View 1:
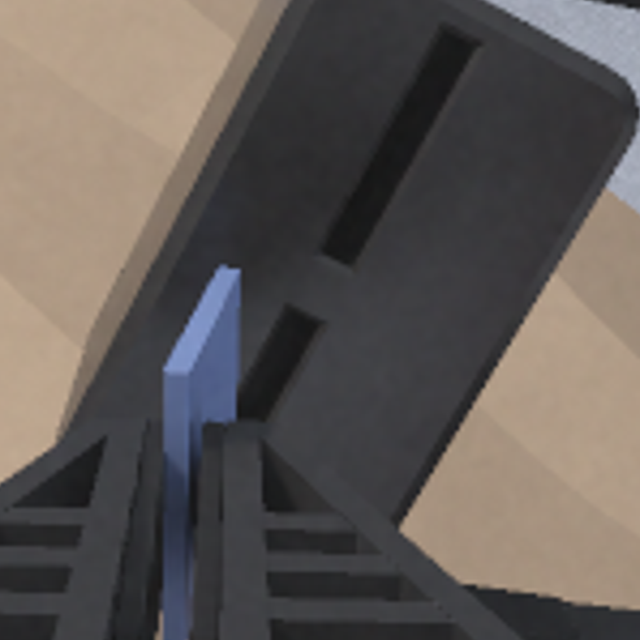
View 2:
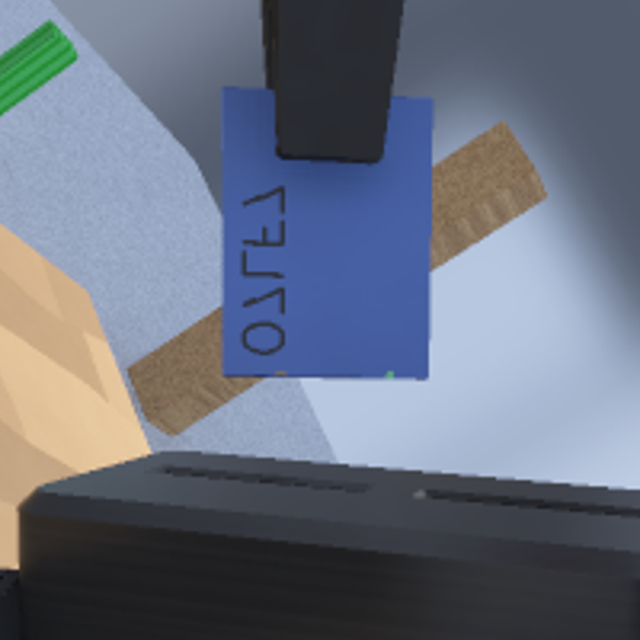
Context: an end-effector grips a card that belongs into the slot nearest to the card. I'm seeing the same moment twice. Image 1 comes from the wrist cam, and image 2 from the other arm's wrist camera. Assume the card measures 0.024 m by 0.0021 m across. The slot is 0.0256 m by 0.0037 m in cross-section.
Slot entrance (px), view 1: [248, 420]
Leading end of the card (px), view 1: [226, 385]
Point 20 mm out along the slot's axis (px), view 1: [249, 492]
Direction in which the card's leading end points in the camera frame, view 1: [0.12, -0.32, 0.94]
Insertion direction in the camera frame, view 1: [0.00, -0.32, 0.95]
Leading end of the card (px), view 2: [326, 378]
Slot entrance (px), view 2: [259, 478]
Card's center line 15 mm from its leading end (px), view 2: [327, 246]
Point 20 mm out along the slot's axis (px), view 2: [262, 302]
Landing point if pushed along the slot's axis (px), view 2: [323, 475]
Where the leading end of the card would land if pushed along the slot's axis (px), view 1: [227, 351]
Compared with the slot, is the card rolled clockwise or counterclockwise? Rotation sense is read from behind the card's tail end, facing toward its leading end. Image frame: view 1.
Counterclockwise
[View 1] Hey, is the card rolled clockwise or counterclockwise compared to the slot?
Counterclockwise
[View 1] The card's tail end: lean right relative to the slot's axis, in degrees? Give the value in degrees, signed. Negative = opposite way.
-7
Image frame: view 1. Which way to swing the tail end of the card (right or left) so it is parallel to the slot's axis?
Right
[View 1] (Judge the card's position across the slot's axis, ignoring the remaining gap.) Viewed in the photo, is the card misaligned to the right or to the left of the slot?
Left
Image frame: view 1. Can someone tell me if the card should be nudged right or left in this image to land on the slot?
It should be nudged right.
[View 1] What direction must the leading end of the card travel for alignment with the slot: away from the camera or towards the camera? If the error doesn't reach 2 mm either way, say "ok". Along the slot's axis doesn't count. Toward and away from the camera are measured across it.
Away
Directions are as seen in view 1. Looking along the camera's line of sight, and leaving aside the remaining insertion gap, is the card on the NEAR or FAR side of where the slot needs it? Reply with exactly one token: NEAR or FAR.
NEAR
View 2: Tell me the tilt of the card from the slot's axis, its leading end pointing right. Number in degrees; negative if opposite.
+1
